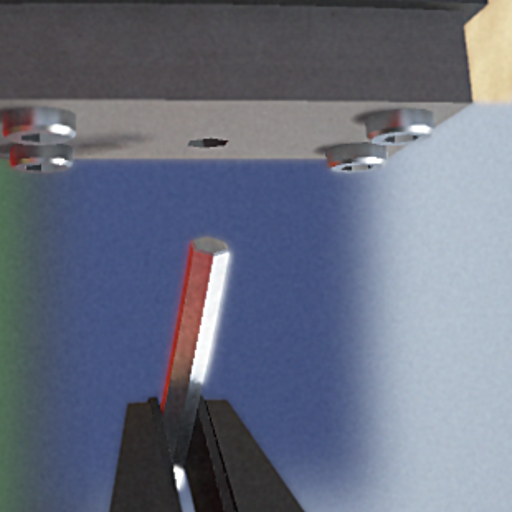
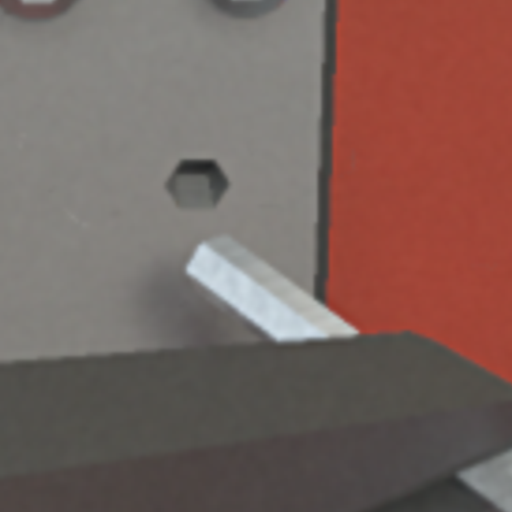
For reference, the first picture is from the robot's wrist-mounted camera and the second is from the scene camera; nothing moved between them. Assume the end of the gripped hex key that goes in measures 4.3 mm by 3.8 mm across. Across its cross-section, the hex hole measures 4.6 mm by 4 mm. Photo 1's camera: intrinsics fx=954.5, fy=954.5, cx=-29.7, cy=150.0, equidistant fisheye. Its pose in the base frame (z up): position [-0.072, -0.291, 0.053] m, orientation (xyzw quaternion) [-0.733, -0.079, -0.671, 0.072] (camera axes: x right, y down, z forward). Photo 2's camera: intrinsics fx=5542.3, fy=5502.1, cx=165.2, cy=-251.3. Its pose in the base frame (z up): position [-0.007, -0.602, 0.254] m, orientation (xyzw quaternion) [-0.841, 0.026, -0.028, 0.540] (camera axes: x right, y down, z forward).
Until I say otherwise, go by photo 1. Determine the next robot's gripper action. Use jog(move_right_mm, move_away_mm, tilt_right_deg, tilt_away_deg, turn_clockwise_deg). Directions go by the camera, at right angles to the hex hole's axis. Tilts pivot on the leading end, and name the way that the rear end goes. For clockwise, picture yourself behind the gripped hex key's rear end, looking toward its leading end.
jog(0.0, 0.1, 10, -33, -5)
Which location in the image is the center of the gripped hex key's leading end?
[210, 244]
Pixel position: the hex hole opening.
[207, 143]
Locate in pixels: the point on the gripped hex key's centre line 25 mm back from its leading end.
[172, 436]
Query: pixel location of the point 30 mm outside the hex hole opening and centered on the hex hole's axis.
[210, 438]
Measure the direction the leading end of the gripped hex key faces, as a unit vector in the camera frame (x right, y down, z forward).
[0.05, -0.92, -0.38]
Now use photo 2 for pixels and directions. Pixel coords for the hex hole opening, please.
[197, 184]
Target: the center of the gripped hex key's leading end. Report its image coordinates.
[208, 260]
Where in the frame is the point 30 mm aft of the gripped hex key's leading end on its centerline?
[504, 482]
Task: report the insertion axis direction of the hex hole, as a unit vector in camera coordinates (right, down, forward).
[-0.07, -0.42, 0.91]
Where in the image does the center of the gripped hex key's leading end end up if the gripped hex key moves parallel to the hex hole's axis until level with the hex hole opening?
[196, 184]
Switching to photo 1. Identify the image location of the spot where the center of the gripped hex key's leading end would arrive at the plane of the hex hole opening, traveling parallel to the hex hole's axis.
[207, 143]
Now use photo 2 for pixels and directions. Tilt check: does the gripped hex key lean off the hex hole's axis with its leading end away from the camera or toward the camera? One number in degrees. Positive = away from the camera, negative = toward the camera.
-12
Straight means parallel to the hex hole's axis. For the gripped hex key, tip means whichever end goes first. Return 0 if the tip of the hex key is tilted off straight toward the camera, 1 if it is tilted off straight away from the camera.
0
